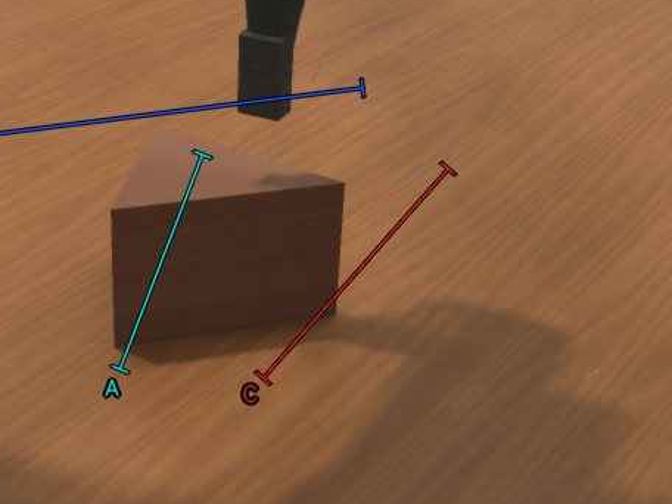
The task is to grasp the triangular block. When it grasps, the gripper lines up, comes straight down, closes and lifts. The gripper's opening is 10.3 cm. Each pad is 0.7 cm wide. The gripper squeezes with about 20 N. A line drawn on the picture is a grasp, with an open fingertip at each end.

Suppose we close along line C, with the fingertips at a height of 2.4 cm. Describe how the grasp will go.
The fingers miss it, and close on air.
